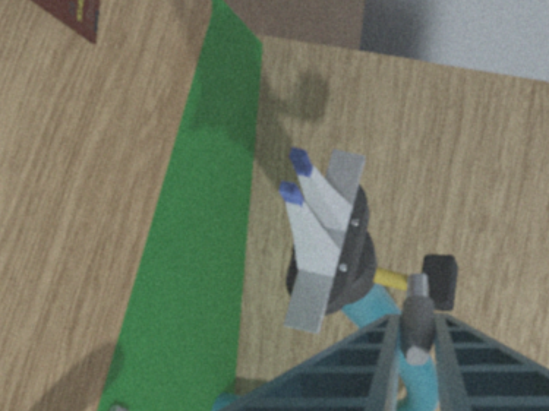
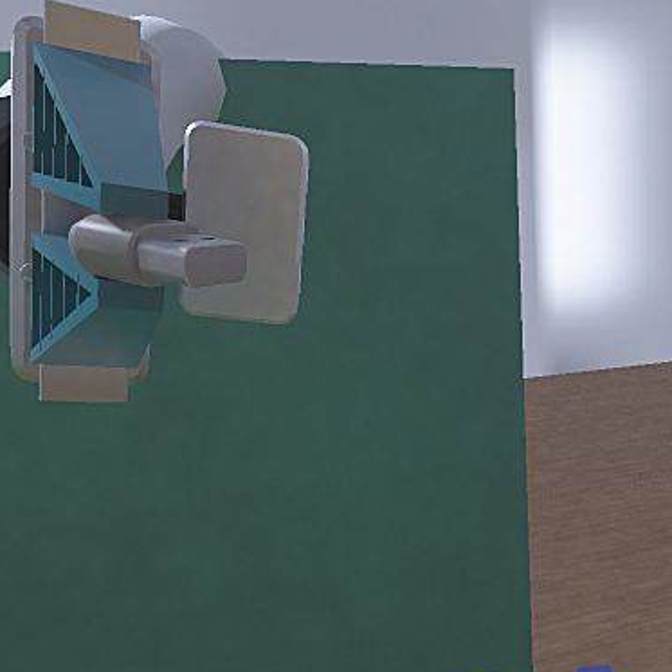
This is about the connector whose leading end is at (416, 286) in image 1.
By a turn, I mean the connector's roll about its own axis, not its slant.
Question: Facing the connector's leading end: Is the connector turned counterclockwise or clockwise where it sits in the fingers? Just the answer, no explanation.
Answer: counterclockwise
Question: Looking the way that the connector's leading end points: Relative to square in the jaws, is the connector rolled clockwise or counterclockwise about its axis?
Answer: clockwise
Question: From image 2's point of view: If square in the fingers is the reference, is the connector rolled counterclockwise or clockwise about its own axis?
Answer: counterclockwise
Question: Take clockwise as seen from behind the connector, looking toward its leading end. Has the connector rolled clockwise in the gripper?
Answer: yes
